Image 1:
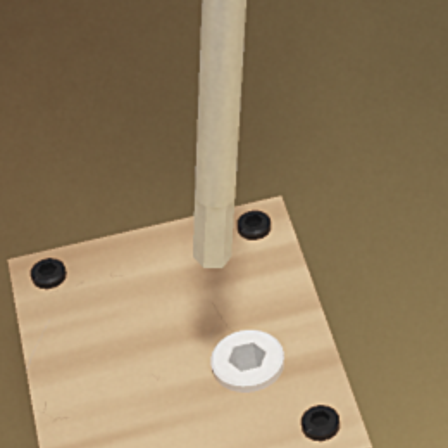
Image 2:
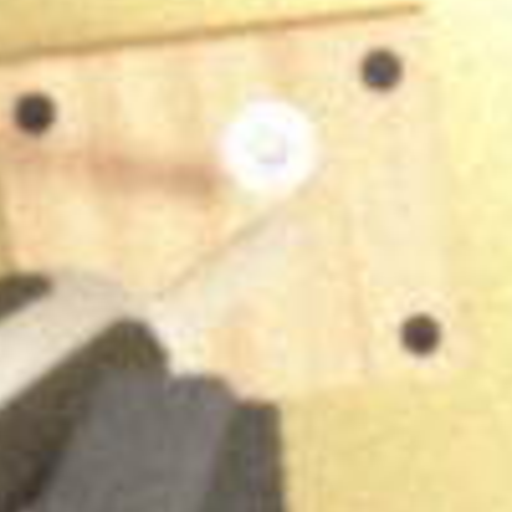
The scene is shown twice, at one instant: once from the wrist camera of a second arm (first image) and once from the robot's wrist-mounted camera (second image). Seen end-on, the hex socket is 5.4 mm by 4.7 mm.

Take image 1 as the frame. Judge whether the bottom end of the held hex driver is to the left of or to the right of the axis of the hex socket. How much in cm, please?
Left, 0.24 cm
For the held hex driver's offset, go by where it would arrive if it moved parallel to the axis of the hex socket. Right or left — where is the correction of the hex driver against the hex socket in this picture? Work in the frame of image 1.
Right
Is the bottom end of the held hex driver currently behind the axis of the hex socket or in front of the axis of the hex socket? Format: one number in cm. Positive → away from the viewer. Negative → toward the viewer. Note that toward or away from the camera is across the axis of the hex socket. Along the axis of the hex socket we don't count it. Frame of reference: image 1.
-0.29
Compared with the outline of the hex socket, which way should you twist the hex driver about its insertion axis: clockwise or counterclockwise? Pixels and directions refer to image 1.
Twist it counterclockwise.
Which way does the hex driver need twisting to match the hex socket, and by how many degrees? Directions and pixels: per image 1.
Counterclockwise, 7°
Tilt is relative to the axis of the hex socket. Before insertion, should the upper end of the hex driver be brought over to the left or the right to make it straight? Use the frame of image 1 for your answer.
left
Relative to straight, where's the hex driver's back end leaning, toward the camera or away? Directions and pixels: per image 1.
It's leaning away from the camera.
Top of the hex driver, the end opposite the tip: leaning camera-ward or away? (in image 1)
Away
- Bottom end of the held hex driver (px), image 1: (211, 258)
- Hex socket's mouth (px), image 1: (246, 355)
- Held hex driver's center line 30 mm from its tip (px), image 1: (221, 54)
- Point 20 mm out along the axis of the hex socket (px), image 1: (230, 253)
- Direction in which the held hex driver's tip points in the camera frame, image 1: [-0.09, 0.77, 0.64]
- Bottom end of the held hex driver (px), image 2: (280, 229)
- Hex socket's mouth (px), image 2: (268, 148)
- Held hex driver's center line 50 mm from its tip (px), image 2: (169, 319)
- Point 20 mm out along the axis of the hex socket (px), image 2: (251, 199)
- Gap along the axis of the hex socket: 2.26 cm
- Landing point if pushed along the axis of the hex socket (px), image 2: (296, 168)
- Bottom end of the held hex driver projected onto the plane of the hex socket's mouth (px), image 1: (232, 374)
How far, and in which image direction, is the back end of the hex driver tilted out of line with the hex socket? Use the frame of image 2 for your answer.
7° to the left
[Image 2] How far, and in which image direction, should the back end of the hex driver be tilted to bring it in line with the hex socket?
7° to the right
